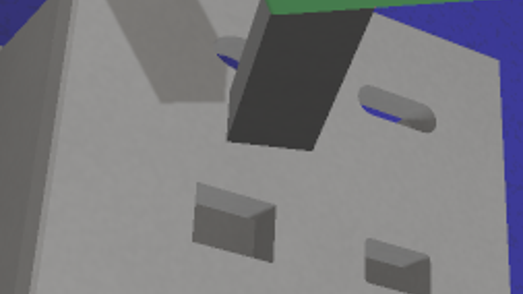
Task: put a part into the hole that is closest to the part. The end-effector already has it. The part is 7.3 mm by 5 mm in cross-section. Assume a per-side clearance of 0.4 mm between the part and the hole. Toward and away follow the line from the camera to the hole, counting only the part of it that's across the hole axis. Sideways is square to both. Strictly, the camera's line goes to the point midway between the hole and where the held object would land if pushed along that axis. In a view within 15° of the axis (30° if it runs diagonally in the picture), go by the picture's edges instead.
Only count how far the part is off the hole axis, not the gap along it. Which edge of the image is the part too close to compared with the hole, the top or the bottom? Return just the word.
top

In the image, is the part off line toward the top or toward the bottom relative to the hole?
Toward the top

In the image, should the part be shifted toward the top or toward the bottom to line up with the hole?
Toward the bottom

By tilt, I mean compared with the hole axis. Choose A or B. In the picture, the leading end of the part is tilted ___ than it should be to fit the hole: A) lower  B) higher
A

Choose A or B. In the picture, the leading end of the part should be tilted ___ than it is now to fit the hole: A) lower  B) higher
B

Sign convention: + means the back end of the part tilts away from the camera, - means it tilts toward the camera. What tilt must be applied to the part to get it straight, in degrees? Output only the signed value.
+14
